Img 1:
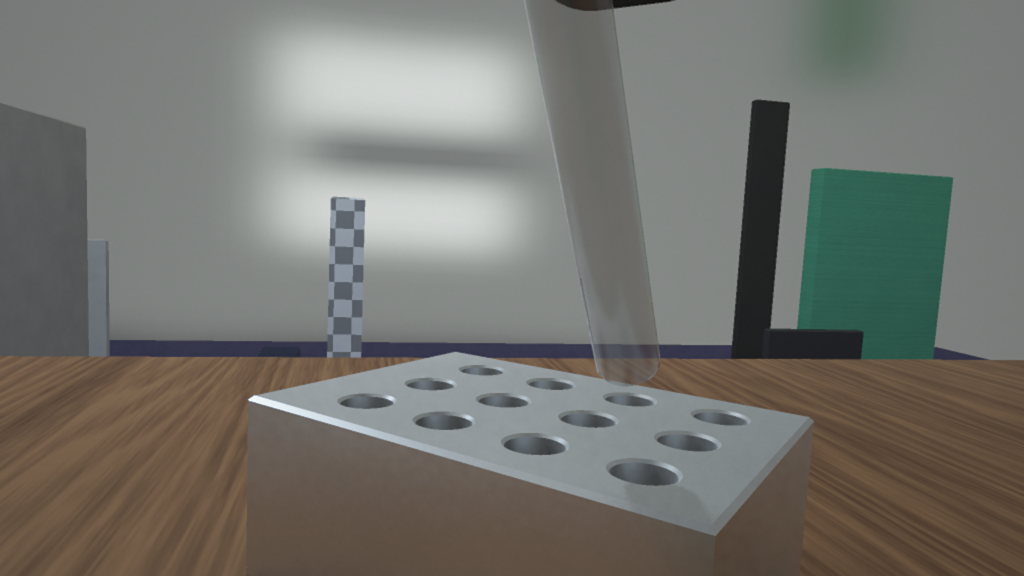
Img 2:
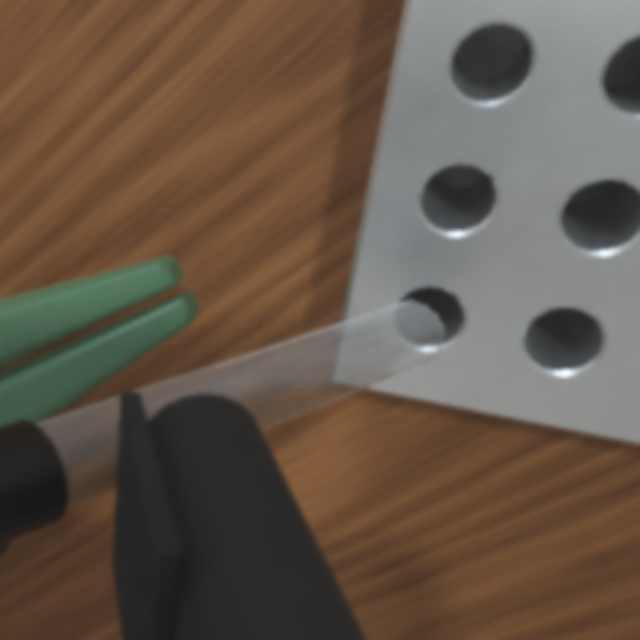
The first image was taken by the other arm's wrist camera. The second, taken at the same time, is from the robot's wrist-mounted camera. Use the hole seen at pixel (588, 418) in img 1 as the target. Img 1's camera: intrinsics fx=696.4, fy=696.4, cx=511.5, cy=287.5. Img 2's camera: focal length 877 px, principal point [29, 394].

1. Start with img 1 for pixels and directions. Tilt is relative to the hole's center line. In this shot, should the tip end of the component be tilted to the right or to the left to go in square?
It should be tilted to the left.
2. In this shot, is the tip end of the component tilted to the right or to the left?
It's tilted to the right.
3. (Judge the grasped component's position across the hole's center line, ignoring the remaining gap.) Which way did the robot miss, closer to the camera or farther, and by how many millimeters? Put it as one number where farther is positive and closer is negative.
-27.4 mm
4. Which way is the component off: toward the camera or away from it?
Toward the camera, 27.4 mm.
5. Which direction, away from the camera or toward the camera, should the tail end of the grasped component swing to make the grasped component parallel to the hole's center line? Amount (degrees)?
28° away
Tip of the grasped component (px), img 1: [628, 367]
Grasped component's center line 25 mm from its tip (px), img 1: [605, 229]
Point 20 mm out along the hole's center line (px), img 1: [594, 320]
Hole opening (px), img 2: [603, 217]
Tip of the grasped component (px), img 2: [416, 332]
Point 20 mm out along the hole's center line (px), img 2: [619, 251]
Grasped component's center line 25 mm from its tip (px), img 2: [311, 370]
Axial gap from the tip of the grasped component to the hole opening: 0.0167 m
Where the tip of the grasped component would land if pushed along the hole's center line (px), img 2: [422, 299]
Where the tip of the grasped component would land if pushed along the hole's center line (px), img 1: [621, 469]
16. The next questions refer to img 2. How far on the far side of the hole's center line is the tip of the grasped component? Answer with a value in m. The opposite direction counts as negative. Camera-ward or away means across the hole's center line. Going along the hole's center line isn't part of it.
+0.0101
